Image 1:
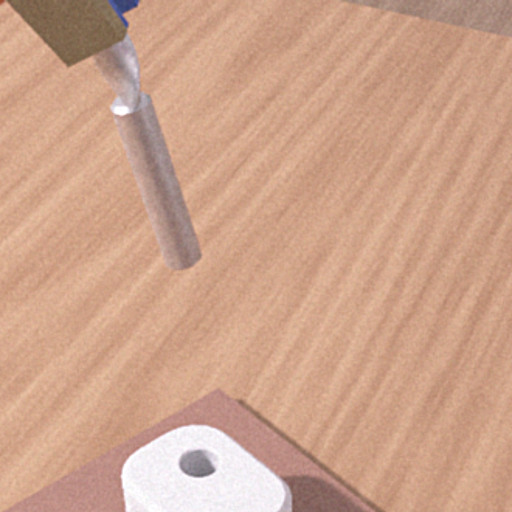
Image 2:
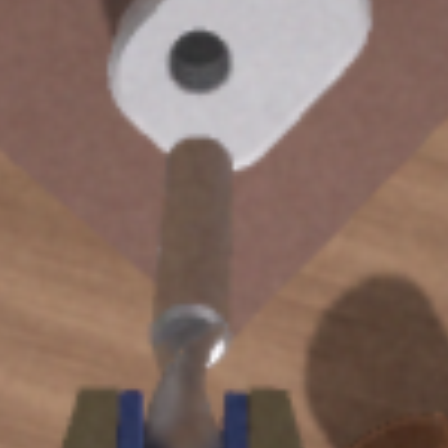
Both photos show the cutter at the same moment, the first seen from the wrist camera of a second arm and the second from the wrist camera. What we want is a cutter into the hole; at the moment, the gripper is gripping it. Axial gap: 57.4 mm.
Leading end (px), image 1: [184, 261]
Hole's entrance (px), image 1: [200, 462]
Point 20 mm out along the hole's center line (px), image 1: [195, 398]
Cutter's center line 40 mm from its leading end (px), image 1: [123, 80]
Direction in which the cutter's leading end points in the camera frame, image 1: [0.17, 0.74, 0.65]
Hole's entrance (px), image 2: [199, 61]
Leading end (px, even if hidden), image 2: [199, 162]
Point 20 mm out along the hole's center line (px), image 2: [199, 90]
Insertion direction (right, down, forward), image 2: [0.03, -0.29, 0.96]
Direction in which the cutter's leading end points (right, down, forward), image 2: [0.05, -0.50, 0.87]
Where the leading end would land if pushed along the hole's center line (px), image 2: [198, 61]
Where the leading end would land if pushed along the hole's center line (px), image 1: [200, 461]

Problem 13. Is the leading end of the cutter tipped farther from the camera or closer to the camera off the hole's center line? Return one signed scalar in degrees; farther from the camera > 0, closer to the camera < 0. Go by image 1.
-4

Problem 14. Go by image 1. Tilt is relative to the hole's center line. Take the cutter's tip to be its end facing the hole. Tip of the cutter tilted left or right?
Right

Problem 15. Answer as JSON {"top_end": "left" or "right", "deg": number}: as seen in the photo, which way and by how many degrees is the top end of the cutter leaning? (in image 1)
{"top_end": "left", "deg": 12}
